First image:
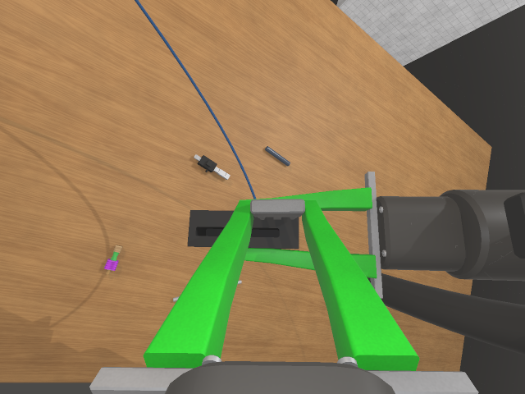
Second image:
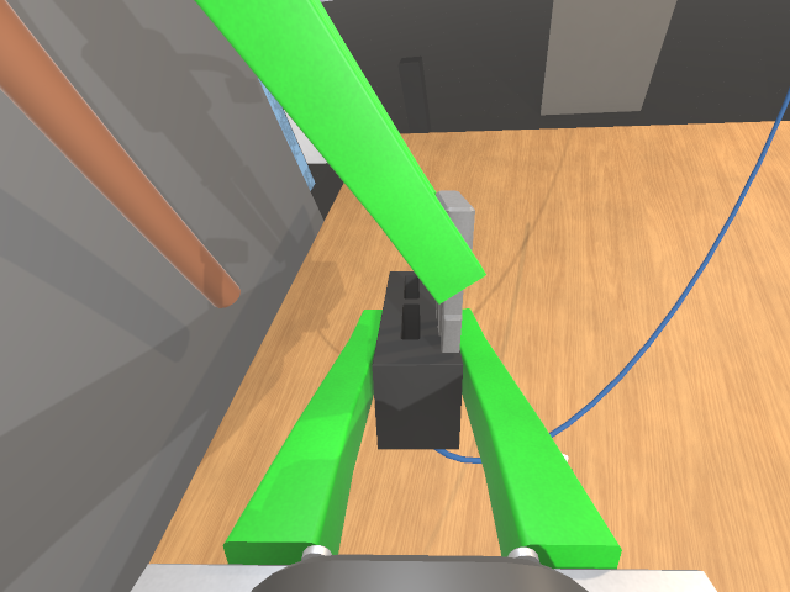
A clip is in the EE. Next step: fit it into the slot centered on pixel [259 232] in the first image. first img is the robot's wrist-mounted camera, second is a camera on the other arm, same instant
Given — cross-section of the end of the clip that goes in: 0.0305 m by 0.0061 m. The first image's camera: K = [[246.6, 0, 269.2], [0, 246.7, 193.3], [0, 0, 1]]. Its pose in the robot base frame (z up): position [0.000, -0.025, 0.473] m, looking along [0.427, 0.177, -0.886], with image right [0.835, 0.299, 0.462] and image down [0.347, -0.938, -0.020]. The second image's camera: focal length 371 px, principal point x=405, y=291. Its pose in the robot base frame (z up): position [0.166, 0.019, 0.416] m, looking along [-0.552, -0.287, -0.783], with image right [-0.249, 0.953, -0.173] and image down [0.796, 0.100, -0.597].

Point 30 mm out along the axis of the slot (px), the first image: x=256, y=230
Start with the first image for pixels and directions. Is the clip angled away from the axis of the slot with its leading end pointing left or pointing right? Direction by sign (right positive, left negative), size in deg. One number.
0
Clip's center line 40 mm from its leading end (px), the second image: x=451, y=227
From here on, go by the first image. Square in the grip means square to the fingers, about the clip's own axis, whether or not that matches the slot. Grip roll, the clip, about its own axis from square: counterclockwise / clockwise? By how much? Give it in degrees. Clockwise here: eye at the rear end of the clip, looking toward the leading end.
0°
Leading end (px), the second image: x=446, y=332
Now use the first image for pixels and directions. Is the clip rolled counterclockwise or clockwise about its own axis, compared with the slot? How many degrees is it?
Counterclockwise, 1°
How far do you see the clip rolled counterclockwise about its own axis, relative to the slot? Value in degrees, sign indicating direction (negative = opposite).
+1
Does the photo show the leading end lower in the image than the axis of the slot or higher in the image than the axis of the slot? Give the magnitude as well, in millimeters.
Higher, 13.2 mm
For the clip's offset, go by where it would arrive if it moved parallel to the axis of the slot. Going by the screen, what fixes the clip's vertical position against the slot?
Bring it lower
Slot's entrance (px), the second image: x=410, y=320
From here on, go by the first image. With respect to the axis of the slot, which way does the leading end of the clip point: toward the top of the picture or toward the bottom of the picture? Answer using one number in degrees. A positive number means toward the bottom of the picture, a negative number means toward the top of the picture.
+1
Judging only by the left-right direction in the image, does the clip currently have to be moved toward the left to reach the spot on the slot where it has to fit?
Yes
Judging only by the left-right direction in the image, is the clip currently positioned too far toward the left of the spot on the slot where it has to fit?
No
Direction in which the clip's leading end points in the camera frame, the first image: [0.03, 0.22, 0.98]
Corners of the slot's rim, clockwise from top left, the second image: x=402, y=303, x=419, y=303, x=420, y=339, x=400, y=339
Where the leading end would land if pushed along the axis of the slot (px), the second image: x=446, y=337
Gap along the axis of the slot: 1.9 mm
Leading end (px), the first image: x=277, y=216
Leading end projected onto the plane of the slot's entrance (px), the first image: x=277, y=216
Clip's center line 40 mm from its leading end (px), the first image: x=277, y=208
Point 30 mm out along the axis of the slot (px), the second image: x=409, y=250
